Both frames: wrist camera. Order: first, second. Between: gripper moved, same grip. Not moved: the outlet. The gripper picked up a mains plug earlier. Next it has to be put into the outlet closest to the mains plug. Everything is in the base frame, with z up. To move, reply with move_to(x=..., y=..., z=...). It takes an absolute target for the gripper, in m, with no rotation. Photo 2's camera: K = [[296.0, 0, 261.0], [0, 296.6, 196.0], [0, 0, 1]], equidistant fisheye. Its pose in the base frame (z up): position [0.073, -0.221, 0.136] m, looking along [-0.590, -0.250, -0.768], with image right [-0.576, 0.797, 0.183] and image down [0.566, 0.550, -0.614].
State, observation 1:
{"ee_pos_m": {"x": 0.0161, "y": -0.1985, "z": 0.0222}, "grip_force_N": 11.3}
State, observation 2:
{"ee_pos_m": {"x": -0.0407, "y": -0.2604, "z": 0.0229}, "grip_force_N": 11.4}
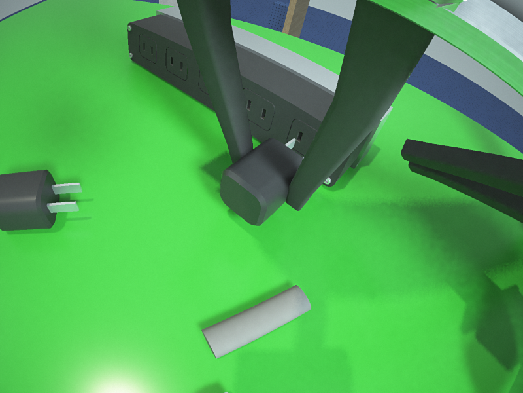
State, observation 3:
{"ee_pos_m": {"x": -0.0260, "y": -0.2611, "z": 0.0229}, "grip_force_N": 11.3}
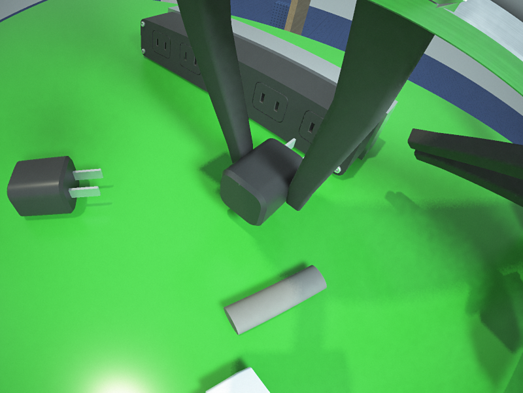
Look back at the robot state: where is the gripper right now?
{"x": -0.0260, "y": -0.2611, "z": 0.0229}

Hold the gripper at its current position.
move_to(x=-0.0260, y=-0.2611, z=0.0229)
